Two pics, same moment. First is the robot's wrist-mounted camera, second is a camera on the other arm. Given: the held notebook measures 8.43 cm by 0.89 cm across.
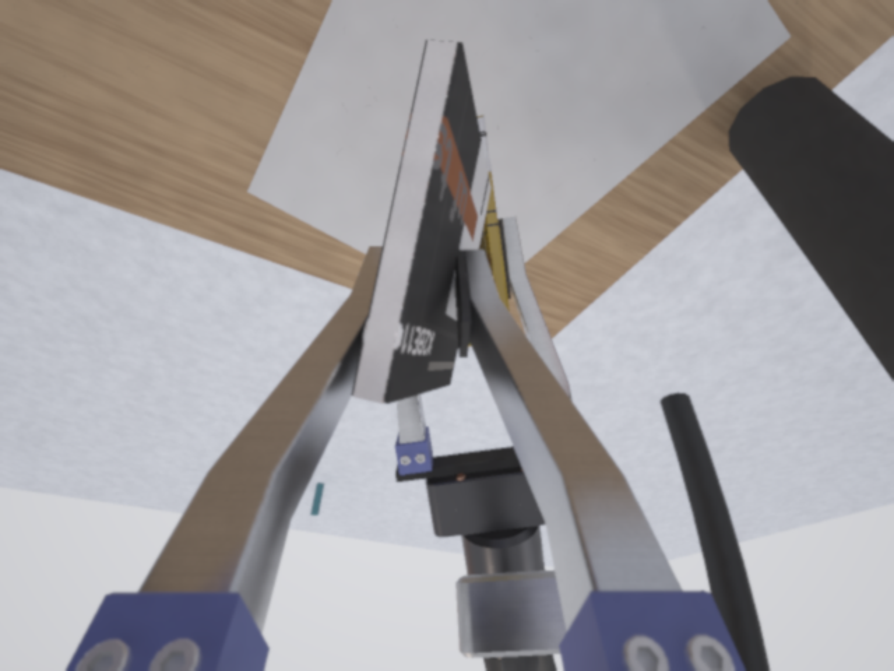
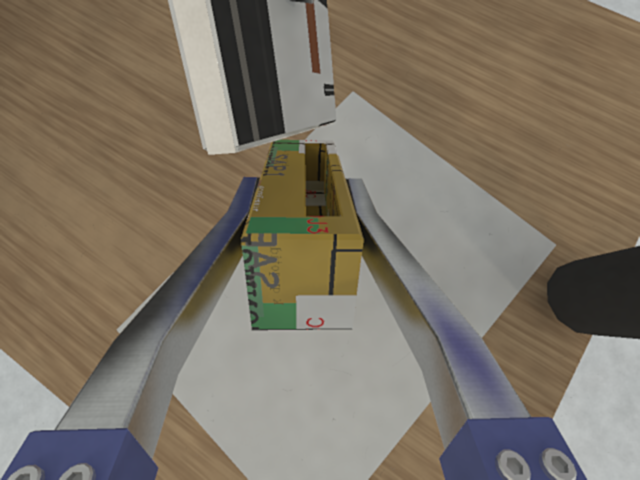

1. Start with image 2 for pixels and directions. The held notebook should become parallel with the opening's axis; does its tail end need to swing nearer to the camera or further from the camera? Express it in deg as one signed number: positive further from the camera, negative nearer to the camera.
-10

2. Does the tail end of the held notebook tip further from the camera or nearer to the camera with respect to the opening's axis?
Further

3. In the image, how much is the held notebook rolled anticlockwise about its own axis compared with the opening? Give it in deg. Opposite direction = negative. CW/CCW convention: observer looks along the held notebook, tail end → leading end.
-19

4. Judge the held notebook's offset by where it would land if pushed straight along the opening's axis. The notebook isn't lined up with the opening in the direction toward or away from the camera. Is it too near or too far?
Too near

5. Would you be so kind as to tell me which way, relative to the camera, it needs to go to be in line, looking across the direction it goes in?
Away from the camera

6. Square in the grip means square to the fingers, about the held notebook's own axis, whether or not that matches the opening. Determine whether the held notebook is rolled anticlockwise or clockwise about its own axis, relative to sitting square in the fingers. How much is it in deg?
10° clockwise
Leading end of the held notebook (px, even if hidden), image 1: (461, 284)
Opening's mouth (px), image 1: (474, 225)
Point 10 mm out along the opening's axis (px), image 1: (475, 221)
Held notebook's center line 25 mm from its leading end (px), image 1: (451, 272)
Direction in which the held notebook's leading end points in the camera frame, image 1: [0.17, 0.06, 0.98]
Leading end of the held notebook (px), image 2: (292, 133)
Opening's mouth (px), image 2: (318, 169)
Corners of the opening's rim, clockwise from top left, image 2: (304, 141), (325, 142), (341, 215), (305, 215)
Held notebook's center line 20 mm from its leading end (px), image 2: (283, 65)
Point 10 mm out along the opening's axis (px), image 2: (319, 146)
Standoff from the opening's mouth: 21.8 mm
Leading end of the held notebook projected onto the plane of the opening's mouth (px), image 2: (293, 193)
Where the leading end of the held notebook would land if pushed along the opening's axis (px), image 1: (460, 285)

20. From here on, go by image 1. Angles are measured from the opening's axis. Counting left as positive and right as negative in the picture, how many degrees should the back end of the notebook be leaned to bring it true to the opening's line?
-9°

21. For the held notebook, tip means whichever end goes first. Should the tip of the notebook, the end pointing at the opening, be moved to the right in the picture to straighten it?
No

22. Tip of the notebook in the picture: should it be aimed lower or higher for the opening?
higher

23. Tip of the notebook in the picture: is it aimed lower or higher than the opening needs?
lower
